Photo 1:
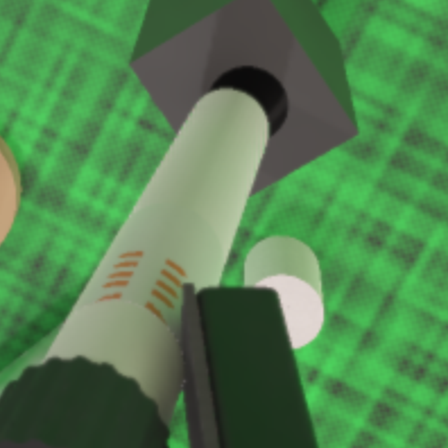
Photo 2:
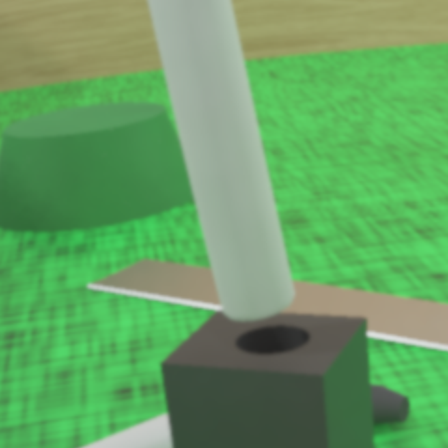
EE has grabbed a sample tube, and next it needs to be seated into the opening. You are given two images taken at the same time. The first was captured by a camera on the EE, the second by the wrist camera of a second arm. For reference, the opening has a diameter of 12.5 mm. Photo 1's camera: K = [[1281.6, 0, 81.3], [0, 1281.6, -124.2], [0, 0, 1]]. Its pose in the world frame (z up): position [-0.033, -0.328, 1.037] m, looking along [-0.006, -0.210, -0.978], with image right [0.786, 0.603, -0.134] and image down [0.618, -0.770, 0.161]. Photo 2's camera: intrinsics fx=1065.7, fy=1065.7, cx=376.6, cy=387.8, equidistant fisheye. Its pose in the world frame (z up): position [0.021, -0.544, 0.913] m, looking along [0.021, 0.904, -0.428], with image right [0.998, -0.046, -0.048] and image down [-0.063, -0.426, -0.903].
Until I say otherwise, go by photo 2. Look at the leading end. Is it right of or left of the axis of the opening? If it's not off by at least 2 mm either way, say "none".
none
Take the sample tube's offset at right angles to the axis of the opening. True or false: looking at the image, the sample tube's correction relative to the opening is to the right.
True
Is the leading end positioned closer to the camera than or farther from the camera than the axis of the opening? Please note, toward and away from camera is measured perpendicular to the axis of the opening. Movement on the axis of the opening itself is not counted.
closer
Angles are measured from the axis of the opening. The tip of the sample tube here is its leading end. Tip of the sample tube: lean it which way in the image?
Left
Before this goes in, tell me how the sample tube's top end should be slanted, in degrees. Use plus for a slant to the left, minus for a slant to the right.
-7.5°
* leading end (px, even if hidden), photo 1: (229, 126)
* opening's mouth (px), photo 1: (247, 104)
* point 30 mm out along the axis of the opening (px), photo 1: (245, 181)
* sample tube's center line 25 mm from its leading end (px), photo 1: (205, 178)
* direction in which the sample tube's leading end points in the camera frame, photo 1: [0.24, -0.08, 0.97]
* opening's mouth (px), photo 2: (272, 339)
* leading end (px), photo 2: (259, 306)
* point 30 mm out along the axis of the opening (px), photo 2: (256, 161)
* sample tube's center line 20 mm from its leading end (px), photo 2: (231, 188)
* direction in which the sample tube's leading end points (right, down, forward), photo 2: [0.18, 0.89, 0.43]
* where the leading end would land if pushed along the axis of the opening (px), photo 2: (263, 345)
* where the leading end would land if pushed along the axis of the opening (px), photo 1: (230, 111)
